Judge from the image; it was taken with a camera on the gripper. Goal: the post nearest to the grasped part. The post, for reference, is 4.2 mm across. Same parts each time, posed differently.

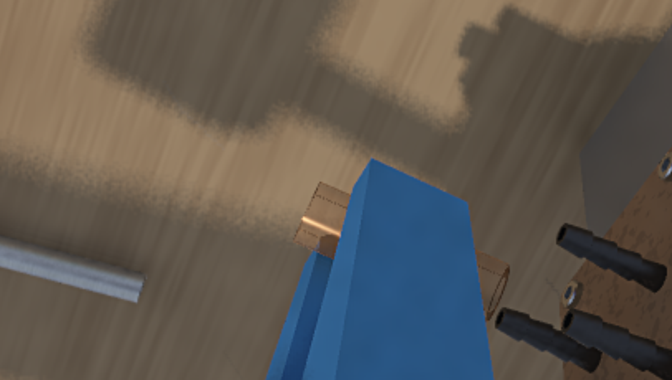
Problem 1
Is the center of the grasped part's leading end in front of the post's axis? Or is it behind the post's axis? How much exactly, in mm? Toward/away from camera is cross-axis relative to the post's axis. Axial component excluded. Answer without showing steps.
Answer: In front, 1 mm

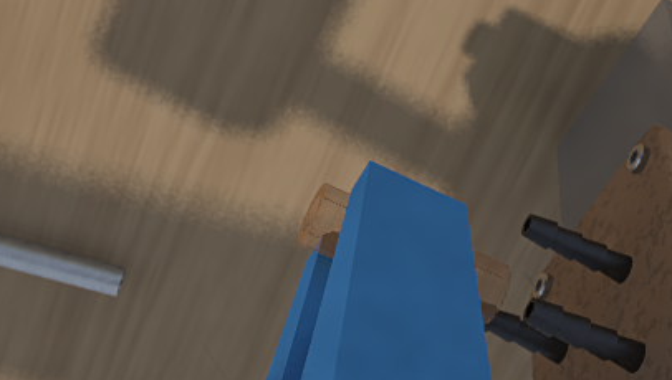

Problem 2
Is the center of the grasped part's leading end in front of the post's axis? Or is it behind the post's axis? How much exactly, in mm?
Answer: 0 mm

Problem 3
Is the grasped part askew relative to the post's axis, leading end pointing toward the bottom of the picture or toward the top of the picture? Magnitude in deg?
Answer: 0.0°

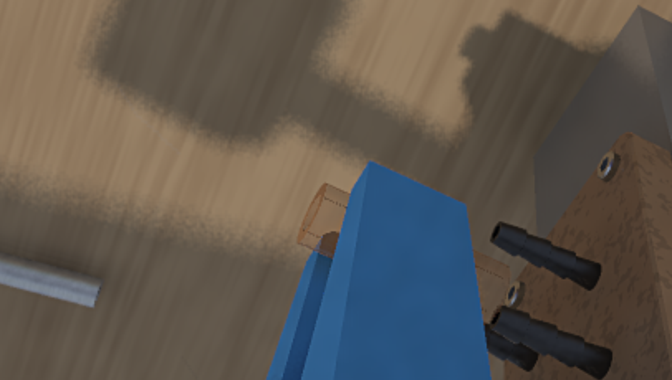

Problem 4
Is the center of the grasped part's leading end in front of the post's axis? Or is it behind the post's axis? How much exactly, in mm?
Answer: In front, 2 mm

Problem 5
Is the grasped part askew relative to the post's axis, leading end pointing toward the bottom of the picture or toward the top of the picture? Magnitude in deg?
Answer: 0.0°
